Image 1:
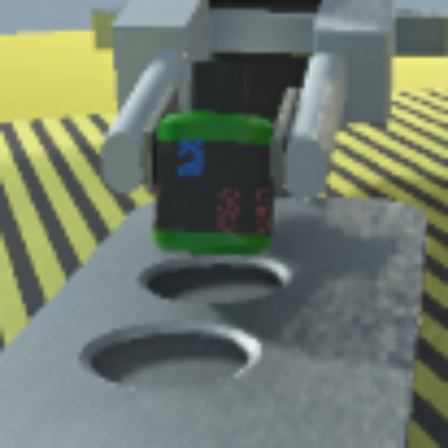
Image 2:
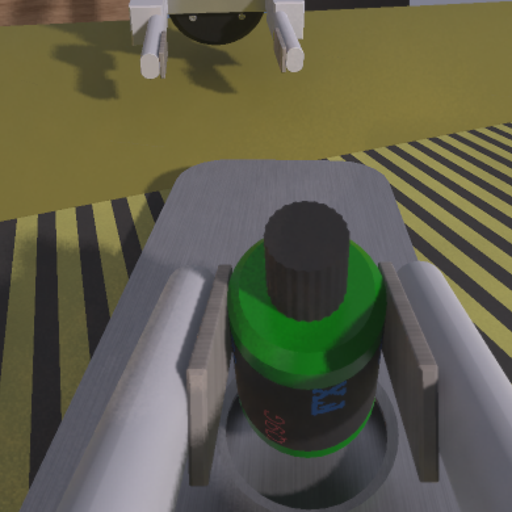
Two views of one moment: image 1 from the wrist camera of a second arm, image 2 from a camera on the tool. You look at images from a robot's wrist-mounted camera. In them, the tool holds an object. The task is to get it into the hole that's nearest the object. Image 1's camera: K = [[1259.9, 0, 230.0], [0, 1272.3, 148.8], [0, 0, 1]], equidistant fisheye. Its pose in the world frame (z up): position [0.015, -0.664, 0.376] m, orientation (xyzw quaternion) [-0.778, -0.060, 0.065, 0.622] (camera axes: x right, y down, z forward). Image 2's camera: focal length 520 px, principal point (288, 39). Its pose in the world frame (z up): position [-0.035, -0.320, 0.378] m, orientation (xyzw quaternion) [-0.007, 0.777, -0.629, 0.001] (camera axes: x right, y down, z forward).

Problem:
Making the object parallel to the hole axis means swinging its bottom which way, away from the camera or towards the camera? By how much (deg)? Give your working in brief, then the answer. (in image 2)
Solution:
If it were straight, the object would be seen about 45° from end-on
It's seen about 27° from end-on
Its back end leans 45 - 27 = 18° towards the camera, so its bottom points away from the camera
Answer: Towards, 18°

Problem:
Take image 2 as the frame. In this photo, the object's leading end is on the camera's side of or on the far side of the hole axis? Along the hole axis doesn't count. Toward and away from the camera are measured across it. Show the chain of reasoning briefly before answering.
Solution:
Image 2: bottom at (306, 381), hole at (306, 418)
Image 1: bottom at (211, 254), hole at (214, 277)
Let g be the gap along the axis, d the offset away from image 2's camera, and s the offset to the right in image 2
s ≈ -0.1 mm
In image 2 it looks 5.8 mm out along the axis: 0.67 g + 0.74 d = 5.8
In image 1 it looks 5.0 mm out along the axis: 0.95 g - 0.31 d + 0.07 s = 5.0
Solving: g = 6.0 mm, d = 2.4 mm
Answer: Far side

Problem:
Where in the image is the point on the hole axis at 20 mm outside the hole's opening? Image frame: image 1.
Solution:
(211, 189)

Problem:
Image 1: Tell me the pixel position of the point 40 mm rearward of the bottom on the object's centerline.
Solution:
(220, 72)

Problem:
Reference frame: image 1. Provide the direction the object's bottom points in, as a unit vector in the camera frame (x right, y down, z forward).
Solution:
[-0.05, 1.00, -0.09]

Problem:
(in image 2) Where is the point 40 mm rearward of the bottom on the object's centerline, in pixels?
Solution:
(306, 241)

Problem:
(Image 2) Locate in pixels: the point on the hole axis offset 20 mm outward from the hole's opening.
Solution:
(307, 327)

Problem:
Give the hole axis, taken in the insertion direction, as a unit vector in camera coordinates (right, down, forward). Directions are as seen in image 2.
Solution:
[-0.01, 0.98, 0.21]

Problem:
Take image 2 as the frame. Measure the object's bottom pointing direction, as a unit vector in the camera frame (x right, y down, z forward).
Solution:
[0.02, 0.87, 0.50]

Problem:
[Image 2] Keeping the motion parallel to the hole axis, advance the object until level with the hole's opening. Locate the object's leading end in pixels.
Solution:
(305, 407)

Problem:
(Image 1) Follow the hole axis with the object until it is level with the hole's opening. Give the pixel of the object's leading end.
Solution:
(212, 280)

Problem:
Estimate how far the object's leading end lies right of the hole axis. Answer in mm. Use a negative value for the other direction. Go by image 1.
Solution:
-0.4
